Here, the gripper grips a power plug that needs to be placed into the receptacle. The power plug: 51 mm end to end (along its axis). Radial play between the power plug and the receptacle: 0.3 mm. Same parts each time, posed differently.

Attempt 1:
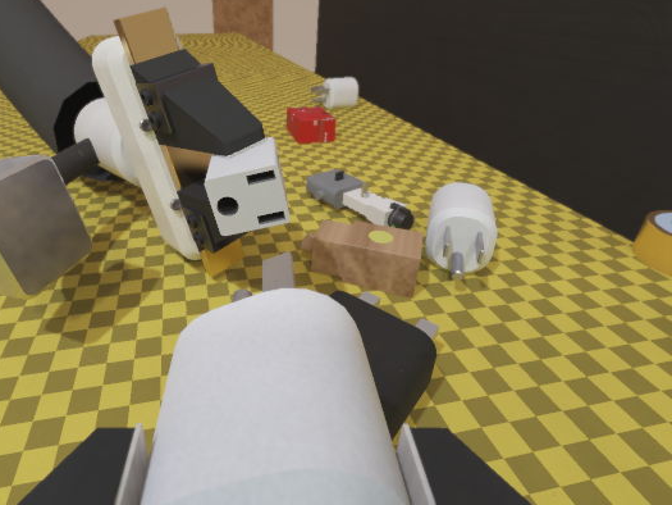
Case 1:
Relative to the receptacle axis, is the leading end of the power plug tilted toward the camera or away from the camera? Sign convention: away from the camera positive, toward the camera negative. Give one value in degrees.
0
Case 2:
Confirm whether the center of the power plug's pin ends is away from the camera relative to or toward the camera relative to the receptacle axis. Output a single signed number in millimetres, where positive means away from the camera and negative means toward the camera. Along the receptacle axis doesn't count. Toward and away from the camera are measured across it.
6.6
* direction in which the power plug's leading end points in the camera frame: [-0.01, -0.45, 0.90]

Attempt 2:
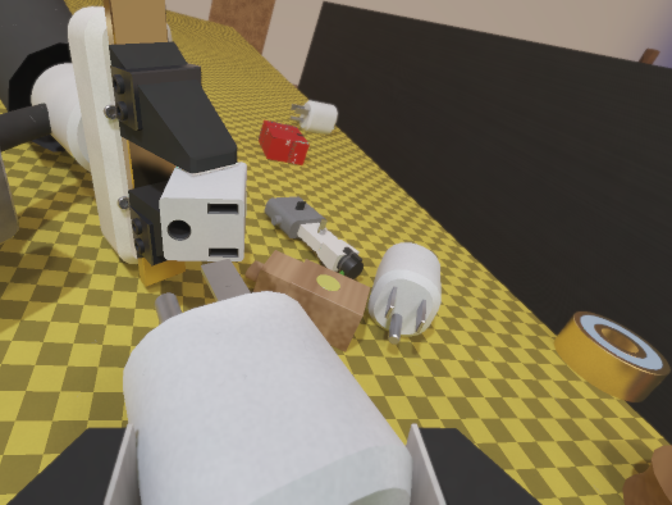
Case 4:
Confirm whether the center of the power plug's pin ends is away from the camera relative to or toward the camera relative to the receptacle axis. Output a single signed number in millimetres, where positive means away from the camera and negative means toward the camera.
4.1
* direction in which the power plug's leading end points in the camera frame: [-0.40, -0.43, 0.81]

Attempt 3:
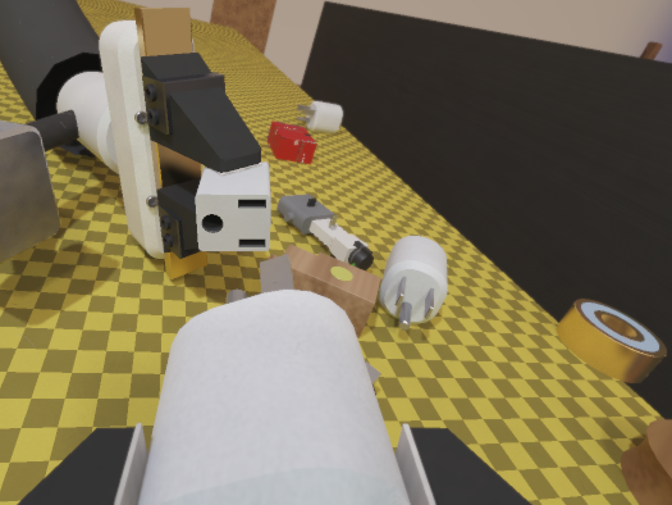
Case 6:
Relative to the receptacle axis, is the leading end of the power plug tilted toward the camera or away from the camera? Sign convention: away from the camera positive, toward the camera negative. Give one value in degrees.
1
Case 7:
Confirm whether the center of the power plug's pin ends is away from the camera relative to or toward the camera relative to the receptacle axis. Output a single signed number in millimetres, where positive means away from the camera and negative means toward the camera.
0.6
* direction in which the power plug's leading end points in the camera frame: [-0.03, -0.44, 0.90]

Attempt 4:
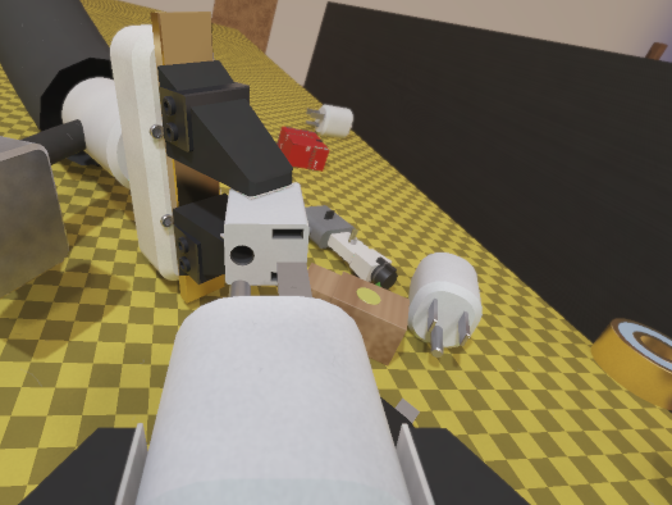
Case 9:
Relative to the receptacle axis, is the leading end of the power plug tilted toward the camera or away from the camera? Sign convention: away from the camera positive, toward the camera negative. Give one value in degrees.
0
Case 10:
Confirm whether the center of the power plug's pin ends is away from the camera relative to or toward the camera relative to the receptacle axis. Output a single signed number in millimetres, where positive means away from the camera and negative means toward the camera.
0.0
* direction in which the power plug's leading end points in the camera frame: [-0.01, -0.45, 0.90]

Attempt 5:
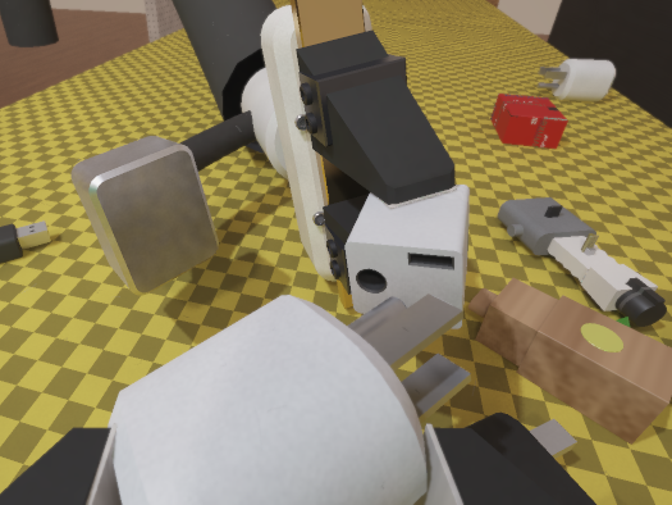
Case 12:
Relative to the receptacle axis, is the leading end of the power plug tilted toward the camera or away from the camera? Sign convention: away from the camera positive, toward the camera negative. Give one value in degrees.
-8
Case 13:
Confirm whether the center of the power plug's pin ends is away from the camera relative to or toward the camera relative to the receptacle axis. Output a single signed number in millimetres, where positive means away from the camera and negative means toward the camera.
0.4
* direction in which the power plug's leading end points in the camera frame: [0.84, -0.40, 0.36]

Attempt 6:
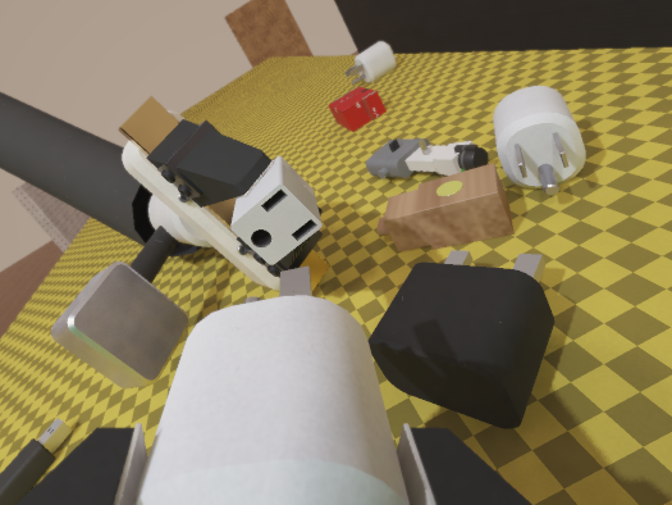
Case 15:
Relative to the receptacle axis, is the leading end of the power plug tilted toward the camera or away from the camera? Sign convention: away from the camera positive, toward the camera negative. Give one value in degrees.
2
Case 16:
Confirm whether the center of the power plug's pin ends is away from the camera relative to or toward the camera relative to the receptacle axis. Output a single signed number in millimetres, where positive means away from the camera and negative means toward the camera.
2.2
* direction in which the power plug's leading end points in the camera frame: [0.06, -0.37, 0.93]

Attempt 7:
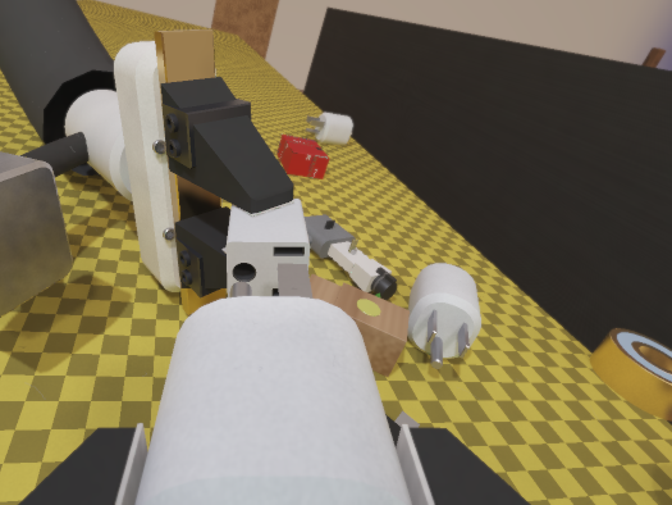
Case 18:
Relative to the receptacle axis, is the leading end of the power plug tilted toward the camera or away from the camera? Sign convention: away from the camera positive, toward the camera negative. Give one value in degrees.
0
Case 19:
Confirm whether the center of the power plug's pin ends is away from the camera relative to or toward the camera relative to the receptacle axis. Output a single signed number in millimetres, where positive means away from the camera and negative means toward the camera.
-4.2
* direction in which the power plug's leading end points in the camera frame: [0.00, -0.43, 0.90]

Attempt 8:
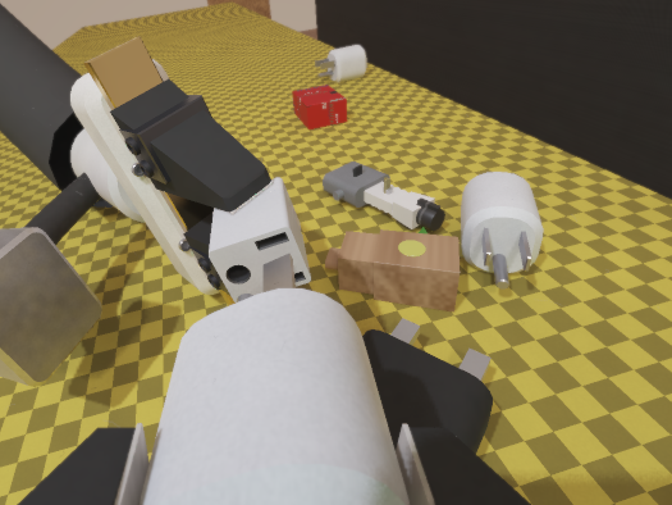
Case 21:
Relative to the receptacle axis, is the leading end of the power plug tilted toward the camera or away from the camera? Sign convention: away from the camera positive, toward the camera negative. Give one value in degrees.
6
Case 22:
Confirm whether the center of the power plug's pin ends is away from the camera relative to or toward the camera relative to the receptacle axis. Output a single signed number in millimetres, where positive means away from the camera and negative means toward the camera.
-0.6
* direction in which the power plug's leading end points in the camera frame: [0.01, -0.42, 0.91]
